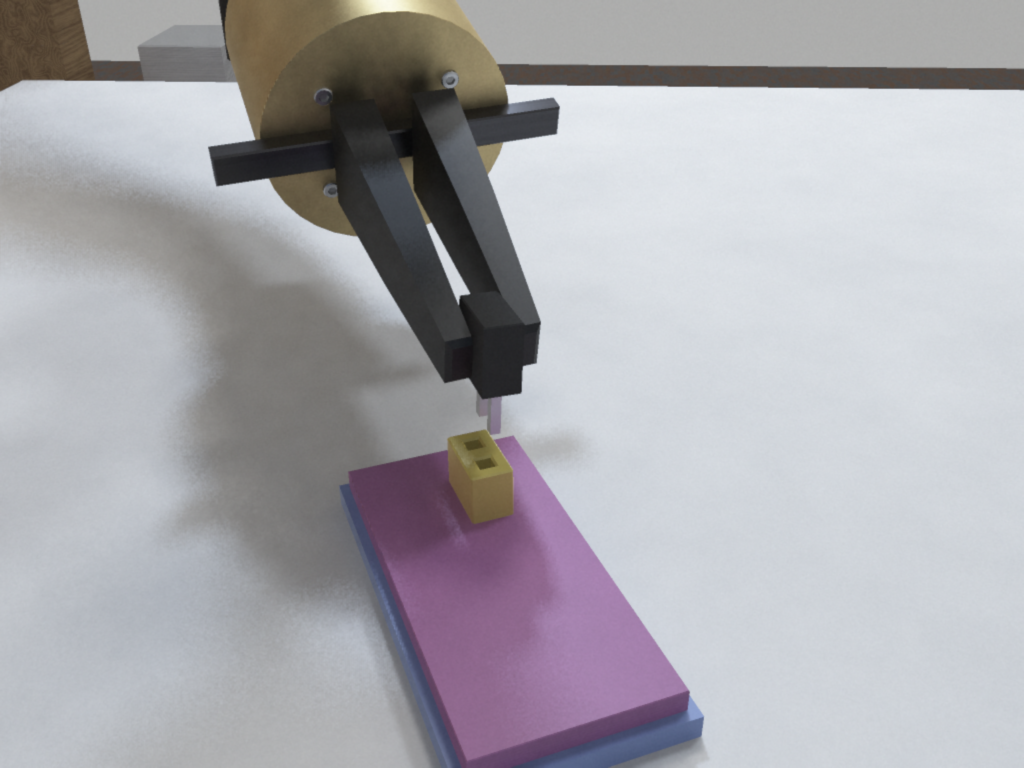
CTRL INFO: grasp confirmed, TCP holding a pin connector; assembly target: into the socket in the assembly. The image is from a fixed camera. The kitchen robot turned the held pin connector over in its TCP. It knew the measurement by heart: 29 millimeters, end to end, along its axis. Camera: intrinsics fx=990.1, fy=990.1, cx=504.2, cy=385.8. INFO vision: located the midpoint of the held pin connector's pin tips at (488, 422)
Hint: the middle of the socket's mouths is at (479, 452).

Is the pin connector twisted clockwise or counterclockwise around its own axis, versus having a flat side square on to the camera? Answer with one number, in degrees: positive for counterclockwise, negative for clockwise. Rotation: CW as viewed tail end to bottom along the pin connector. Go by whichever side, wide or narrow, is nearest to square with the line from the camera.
19
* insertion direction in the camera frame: [0.01, 0.86, 0.52]
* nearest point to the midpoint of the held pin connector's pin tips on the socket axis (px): (478, 431)
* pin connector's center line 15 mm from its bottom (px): (489, 364)
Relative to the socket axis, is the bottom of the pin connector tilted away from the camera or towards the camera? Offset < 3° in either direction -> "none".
none
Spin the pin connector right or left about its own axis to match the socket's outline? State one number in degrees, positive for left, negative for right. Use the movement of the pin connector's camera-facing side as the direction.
-1
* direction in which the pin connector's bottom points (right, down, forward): [-0.03, 0.87, 0.50]
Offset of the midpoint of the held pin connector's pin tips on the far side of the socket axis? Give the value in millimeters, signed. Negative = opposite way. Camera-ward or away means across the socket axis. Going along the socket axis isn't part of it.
3.6
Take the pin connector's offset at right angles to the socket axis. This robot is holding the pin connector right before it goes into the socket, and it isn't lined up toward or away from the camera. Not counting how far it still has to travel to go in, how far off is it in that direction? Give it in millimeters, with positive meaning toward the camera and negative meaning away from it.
-3.6 mm
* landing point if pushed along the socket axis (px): (488, 443)
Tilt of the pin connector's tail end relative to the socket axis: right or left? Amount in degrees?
2° right
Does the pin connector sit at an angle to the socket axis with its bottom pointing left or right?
left
